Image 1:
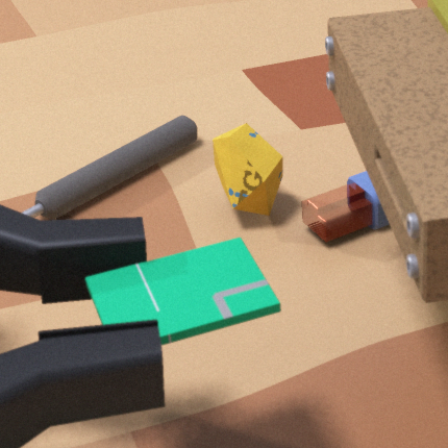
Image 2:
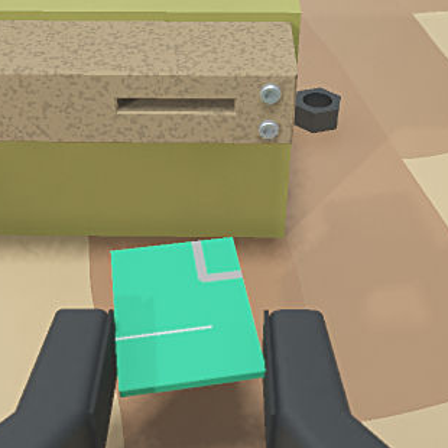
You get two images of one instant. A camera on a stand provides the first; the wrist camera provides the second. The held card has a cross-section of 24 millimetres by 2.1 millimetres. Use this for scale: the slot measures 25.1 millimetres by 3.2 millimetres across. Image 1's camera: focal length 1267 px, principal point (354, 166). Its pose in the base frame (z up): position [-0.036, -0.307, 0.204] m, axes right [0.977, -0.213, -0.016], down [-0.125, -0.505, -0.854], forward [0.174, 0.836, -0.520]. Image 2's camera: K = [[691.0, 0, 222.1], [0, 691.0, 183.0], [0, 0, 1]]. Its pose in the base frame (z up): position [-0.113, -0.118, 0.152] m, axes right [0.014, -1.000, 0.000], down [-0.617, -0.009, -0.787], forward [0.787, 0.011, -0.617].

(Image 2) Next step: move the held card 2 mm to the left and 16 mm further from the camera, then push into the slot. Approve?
Not yet. That move goes the wrong way. Tilt the held card's back end 10 degrees to the left, pivoting on its leading end. Shift the held card 2 mm to the left and 16 mm nearer to the camera. Then guide it straight in.
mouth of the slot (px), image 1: (389, 184)
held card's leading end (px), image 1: (260, 272)
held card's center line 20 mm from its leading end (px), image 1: (161, 299)
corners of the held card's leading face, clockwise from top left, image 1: (240, 236), (280, 302), (281, 311), (241, 245)
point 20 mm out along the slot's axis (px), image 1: (287, 197)
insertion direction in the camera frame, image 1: [0.98, -0.12, 0.17]
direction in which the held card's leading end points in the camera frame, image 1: [0.92, -0.23, 0.31]
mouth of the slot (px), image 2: (176, 106)
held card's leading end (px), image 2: (172, 247)
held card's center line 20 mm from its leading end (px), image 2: (184, 326)
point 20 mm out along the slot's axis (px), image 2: (169, 161)
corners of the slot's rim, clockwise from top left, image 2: (116, 99), (235, 100), (234, 113), (117, 112)
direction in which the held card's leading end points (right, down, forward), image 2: [-0.16, -0.63, 0.76]
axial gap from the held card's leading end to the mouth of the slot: 26 mm
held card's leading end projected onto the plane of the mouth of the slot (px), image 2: (180, 167)
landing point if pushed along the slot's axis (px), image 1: (390, 254)

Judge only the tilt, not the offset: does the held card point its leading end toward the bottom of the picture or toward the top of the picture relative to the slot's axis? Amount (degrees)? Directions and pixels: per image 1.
up, 7 degrees

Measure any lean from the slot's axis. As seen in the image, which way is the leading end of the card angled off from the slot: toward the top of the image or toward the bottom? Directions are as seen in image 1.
top

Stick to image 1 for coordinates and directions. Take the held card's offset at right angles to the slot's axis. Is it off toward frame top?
No

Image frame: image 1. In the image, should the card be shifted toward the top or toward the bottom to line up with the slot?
Toward the top
